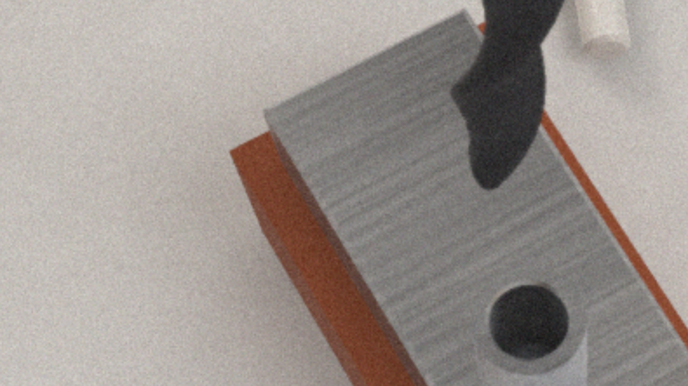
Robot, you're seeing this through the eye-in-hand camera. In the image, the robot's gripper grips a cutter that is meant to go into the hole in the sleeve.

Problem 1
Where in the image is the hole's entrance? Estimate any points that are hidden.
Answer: (528, 320)

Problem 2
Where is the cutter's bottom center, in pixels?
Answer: (489, 150)

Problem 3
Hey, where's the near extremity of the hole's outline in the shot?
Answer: (532, 358)

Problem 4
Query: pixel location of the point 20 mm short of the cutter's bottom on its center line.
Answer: (502, 61)

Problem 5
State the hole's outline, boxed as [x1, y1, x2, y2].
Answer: [488, 283, 568, 358]

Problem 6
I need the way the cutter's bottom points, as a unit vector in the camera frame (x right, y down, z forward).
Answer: [-0.17, 0.36, 0.92]

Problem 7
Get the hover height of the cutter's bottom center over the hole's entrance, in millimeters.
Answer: 38 mm

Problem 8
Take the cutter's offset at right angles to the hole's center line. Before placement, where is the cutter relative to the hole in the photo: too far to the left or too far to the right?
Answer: It's too far to the left.

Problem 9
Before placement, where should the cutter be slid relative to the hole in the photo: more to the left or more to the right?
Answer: It should be slid more to the right.

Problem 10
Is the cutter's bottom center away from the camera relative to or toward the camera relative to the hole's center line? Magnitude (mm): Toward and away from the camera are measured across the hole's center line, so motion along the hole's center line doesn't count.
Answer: away, 7 mm

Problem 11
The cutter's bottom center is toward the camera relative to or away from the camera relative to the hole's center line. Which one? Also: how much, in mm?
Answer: away, 7 mm

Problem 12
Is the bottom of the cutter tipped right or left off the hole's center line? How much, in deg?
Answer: left, 7°

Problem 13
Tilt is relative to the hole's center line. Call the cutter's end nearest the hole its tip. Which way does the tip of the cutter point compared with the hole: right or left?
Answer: Left

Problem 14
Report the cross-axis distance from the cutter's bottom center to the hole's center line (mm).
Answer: 7 mm
